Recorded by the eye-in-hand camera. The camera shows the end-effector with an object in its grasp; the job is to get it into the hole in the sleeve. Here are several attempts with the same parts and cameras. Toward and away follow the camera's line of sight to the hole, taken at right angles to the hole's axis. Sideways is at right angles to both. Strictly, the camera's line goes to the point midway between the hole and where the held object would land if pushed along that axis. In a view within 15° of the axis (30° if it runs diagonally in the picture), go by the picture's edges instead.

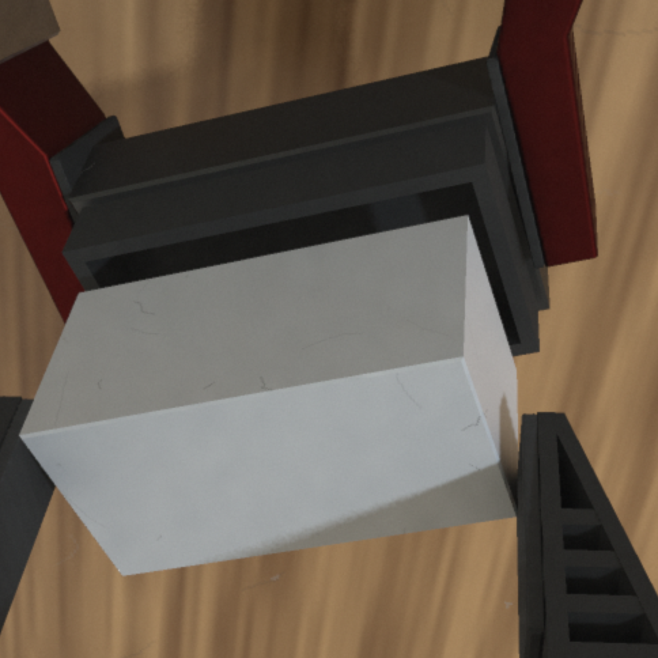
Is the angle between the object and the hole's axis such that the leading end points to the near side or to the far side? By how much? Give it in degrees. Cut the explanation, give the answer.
0 degrees

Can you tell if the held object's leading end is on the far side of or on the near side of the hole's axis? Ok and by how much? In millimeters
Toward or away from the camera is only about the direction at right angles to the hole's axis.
0 mm

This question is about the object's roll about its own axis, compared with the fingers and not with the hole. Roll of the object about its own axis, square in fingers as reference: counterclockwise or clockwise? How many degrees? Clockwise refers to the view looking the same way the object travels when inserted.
16 degrees counterclockwise

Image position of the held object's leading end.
x=303, y=331

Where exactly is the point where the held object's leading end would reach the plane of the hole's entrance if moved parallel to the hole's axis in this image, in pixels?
x=308, y=303

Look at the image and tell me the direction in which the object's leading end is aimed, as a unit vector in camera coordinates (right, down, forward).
[0.02, -0.66, 0.75]

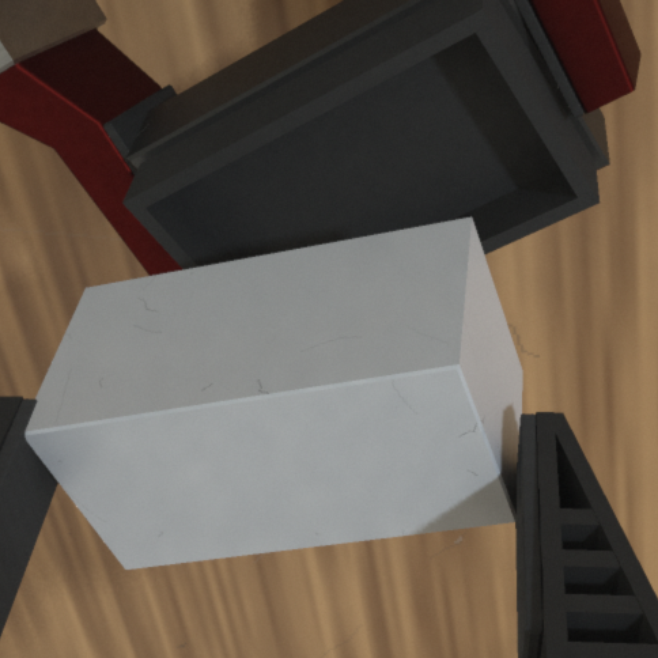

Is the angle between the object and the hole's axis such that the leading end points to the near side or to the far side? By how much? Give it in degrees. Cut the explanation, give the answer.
3 degrees to the near side

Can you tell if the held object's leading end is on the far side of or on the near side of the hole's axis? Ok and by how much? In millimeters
10 mm to the far side

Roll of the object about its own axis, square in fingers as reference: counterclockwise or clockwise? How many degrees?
16 degrees counterclockwise

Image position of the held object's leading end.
x=308, y=328

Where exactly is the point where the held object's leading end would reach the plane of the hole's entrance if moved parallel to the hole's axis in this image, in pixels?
x=323, y=256

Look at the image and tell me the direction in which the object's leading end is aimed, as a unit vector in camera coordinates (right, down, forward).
[0.06, -0.68, 0.73]

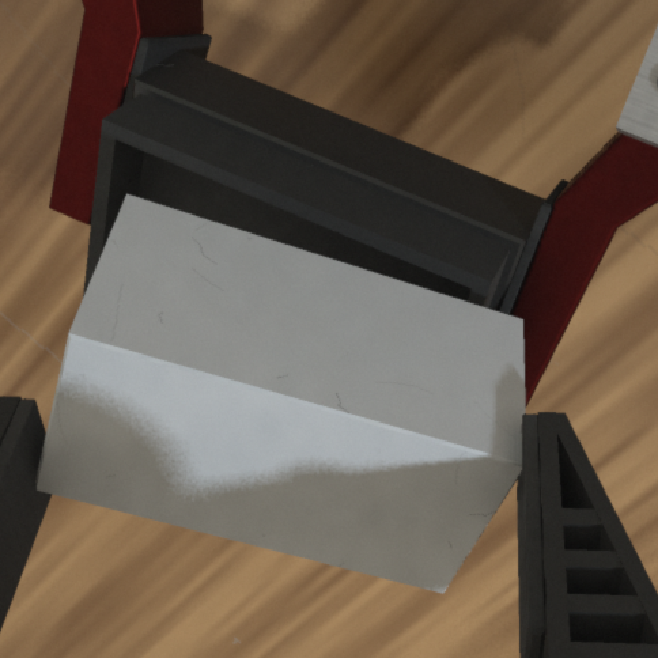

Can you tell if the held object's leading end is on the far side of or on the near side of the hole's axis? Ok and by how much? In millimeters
6 mm to the near side

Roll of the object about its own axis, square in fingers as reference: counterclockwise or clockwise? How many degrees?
20 degrees clockwise

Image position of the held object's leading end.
x=303, y=331

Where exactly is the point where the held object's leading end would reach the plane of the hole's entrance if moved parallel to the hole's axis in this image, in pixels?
x=331, y=296

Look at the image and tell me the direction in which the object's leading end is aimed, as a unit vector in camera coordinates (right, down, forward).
[0.02, -0.66, 0.75]

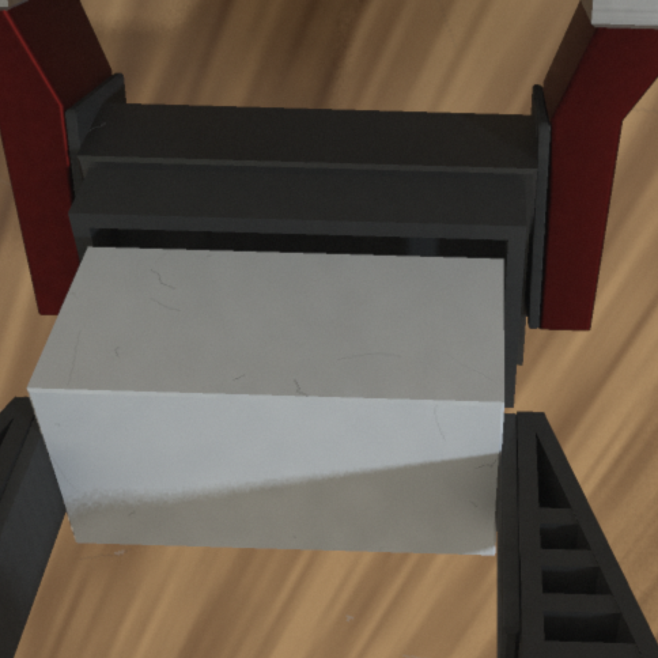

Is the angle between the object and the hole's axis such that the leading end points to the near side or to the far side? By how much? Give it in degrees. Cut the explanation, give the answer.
0 degrees

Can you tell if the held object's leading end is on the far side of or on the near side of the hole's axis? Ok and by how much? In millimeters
0 mm

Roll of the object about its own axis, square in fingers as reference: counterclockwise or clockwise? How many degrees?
0 degrees

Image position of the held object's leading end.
x=303, y=331

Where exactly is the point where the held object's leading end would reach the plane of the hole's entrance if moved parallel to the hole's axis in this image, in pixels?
x=306, y=317

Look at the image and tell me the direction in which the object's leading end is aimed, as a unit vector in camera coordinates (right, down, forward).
[0.02, -0.66, 0.75]

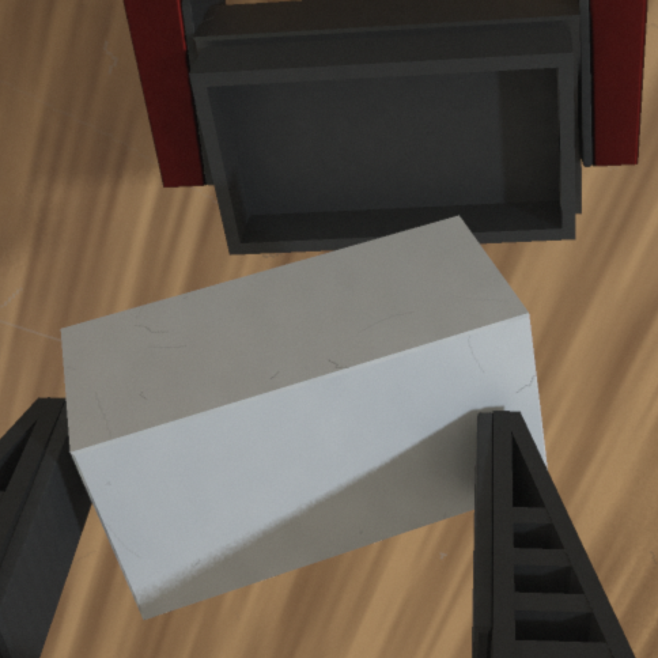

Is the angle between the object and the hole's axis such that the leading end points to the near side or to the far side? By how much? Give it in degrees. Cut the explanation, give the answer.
8 degrees to the far side

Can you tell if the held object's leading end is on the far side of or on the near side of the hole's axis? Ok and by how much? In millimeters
10 mm to the far side

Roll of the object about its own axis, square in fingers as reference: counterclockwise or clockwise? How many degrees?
9 degrees counterclockwise

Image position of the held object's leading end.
x=288, y=352

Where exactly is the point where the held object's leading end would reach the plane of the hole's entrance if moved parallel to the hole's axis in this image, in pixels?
x=325, y=204

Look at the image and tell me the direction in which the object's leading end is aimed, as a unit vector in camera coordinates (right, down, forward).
[-0.32, -0.52, 0.80]

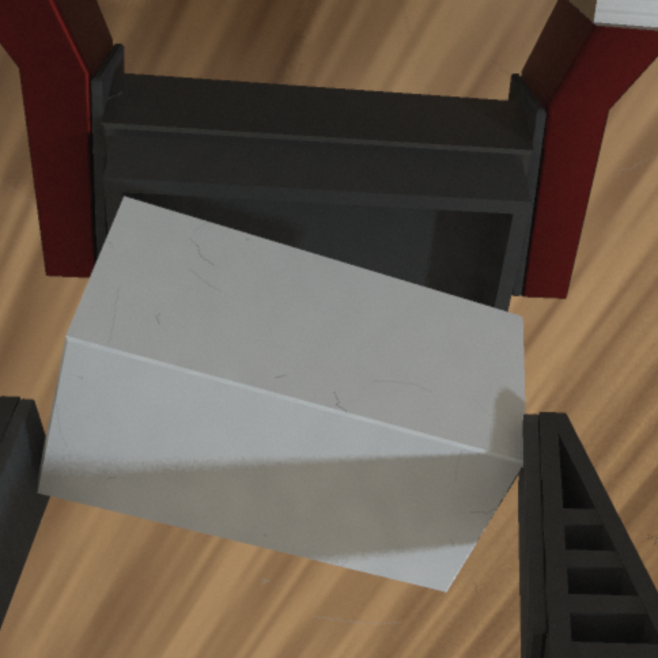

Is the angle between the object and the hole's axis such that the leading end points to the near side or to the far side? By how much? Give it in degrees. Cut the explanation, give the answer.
0 degrees

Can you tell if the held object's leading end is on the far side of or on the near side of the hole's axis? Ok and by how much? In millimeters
4 mm to the near side

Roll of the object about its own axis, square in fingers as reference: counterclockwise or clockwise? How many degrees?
19 degrees clockwise

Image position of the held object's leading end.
x=303, y=331

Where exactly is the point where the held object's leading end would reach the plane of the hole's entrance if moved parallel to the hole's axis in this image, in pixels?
x=304, y=261

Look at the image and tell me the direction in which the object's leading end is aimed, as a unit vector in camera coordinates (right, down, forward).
[0.02, -0.66, 0.75]

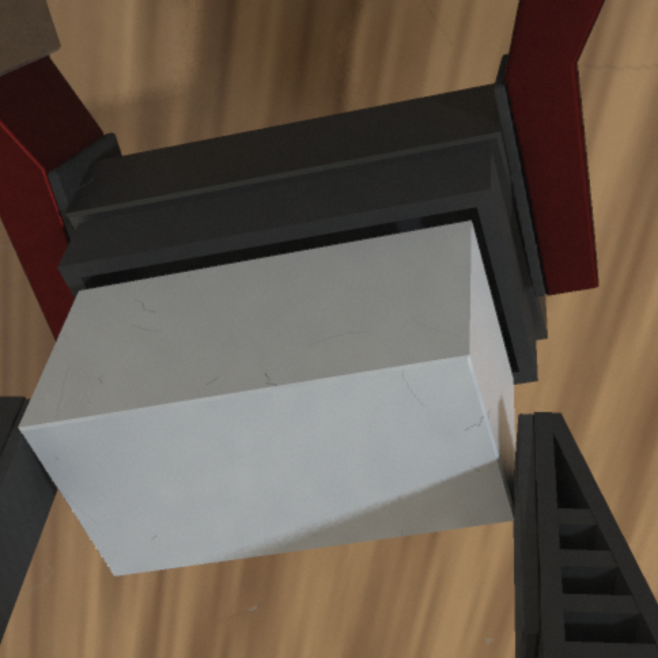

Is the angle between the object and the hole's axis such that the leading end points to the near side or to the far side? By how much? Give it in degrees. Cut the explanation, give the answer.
0 degrees

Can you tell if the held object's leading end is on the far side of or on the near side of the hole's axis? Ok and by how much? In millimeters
0 mm

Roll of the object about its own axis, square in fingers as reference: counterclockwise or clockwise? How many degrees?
14 degrees counterclockwise

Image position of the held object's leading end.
x=302, y=334

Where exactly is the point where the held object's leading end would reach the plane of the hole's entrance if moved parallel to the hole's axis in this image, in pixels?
x=304, y=324

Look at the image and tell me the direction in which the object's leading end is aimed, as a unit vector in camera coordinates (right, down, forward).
[0.02, -0.63, 0.77]

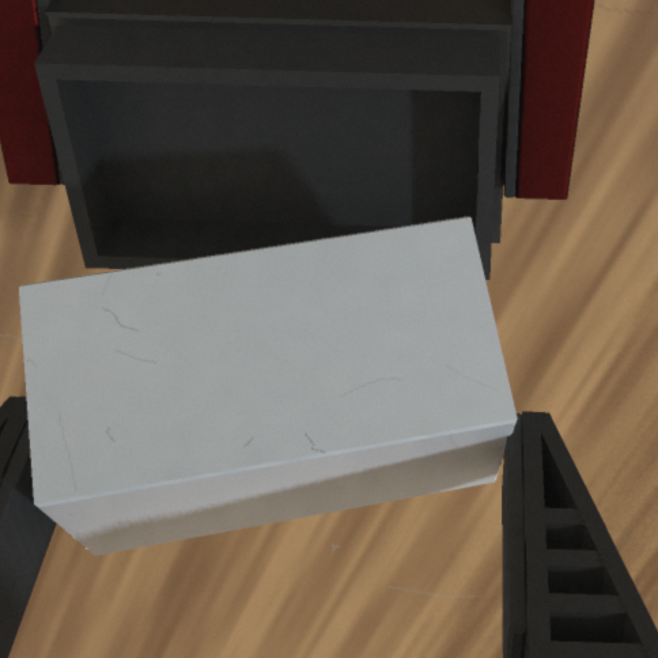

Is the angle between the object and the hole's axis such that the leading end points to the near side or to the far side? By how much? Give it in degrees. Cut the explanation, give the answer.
23 degrees to the near side

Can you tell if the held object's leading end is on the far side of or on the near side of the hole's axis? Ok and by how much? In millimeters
6 mm to the far side

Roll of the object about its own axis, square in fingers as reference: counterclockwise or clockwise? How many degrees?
3 degrees clockwise

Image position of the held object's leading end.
x=261, y=295

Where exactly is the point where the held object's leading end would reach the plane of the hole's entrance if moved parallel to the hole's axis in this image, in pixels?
x=279, y=218

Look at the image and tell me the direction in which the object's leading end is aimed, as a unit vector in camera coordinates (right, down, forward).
[-0.20, -0.91, 0.35]
